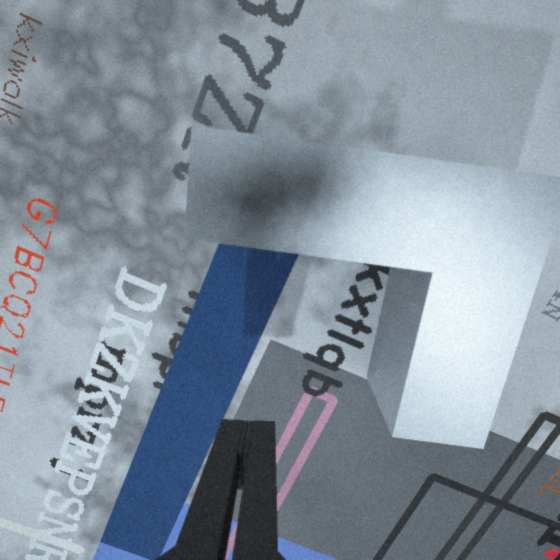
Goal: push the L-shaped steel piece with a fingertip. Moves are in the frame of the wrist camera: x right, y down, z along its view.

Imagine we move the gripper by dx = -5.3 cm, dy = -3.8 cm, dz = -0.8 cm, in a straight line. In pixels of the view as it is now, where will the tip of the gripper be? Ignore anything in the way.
[66, 320]

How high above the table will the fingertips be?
2.8 cm

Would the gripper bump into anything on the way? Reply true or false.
false
